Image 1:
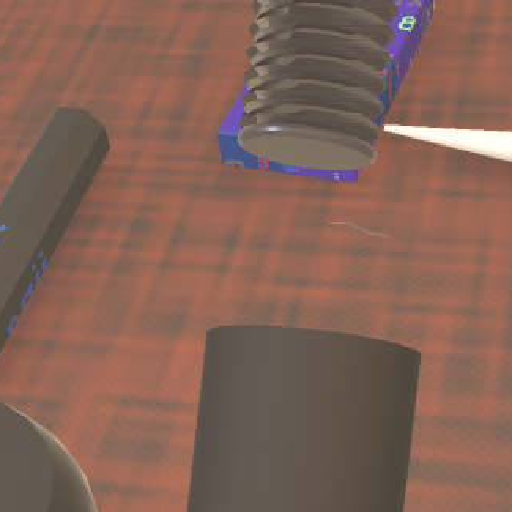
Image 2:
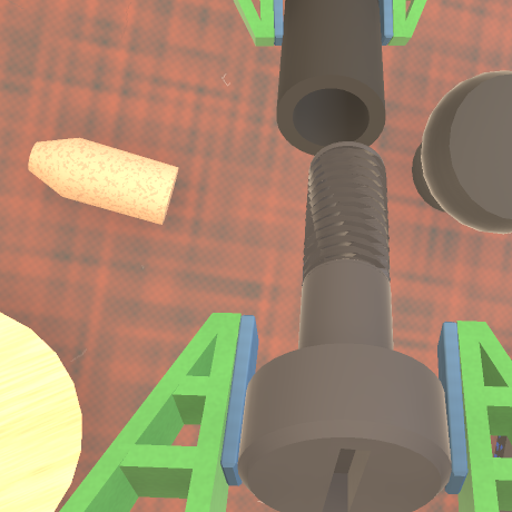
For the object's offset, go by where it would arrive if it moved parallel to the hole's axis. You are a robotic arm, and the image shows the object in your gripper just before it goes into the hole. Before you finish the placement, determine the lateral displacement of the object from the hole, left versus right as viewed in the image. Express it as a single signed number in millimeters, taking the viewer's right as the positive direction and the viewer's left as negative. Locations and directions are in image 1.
-3.3 mm

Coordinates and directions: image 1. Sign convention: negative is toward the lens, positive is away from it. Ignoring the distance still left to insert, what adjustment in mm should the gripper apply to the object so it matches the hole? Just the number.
4.6

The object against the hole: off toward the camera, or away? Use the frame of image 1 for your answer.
toward the camera

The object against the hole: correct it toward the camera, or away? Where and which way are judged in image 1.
away

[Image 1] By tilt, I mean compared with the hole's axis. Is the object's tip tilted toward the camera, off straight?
No.

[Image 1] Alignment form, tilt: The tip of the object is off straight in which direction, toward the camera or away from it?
The tip is off straight by 5° away from the camera.

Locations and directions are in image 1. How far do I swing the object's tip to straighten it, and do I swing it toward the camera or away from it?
5°, toward the camera
